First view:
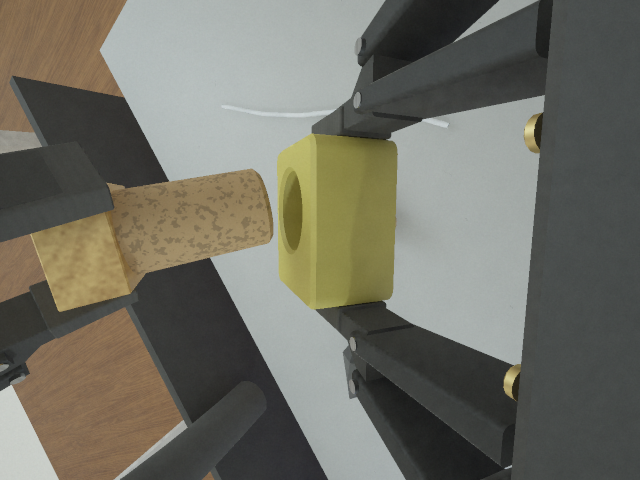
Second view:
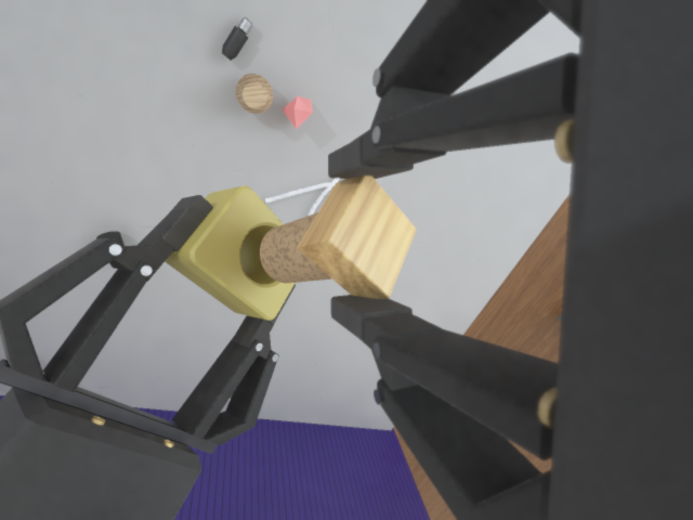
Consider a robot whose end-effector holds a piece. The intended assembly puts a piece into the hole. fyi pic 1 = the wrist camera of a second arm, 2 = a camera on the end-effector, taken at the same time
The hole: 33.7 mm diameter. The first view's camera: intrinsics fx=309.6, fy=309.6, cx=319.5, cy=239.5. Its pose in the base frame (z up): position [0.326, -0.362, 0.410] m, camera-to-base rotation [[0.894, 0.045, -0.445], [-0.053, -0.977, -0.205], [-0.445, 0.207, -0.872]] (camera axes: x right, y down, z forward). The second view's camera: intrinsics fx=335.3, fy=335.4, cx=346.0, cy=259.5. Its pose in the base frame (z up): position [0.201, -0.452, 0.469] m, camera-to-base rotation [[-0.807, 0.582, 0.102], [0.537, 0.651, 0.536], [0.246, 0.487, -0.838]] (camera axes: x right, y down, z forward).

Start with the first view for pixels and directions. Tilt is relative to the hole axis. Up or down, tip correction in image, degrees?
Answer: Down 11°

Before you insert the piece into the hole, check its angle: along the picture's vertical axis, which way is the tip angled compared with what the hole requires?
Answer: Up

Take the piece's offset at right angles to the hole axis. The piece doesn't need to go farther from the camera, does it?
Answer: No, it doesn't.

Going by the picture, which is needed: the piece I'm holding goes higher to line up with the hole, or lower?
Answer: lower

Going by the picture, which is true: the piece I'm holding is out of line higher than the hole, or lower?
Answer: higher

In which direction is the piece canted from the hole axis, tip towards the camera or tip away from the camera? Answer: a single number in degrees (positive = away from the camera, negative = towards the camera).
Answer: -1
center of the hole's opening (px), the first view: [289, 211]
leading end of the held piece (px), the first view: [263, 205]
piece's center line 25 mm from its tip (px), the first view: [202, 218]
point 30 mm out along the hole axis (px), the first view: [215, 211]
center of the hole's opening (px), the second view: [268, 255]
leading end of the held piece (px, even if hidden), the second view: [284, 254]
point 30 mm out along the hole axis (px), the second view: [304, 255]
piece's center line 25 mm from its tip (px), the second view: [310, 249]
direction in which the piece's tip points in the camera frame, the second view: [-0.66, 0.10, 0.75]
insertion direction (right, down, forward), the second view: [-0.77, -0.02, 0.64]
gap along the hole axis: 1.03 cm
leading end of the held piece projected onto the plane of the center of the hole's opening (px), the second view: [272, 254]
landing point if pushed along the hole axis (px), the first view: [287, 205]
